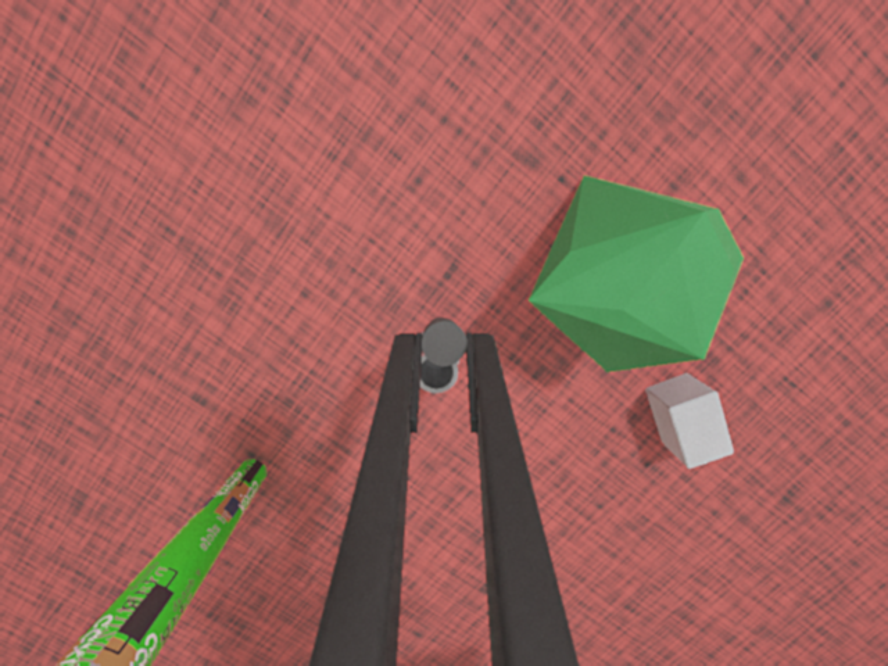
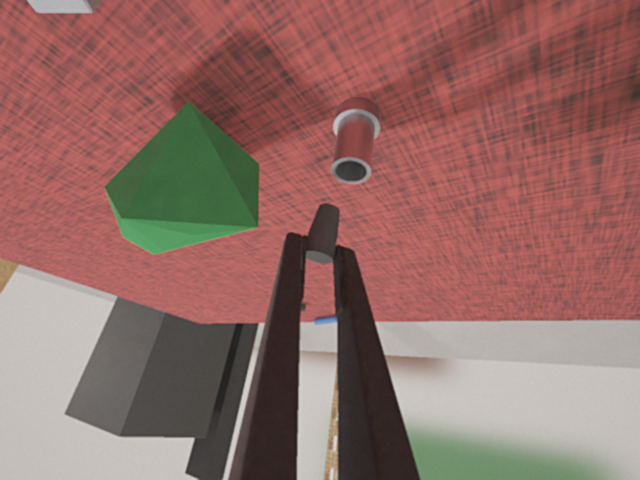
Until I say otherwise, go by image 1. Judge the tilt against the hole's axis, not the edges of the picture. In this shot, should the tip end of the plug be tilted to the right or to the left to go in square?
It should be tilted to the right.

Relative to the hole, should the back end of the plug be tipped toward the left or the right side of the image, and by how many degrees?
Toward the left side, 3 degrees

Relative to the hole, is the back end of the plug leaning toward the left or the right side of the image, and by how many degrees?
Toward the right side, 3 degrees

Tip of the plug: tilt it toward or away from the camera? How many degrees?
Toward, 5°

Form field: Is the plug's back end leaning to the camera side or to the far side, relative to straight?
The back end leans 5° to the camera side.

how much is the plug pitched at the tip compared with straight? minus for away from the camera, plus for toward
-5°

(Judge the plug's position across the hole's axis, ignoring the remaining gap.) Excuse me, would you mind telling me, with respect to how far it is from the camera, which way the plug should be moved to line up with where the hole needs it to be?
Farther from the camera

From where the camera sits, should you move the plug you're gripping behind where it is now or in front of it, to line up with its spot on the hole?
Behind

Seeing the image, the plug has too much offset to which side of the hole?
The right

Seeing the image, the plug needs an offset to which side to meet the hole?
The left

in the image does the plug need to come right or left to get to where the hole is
left
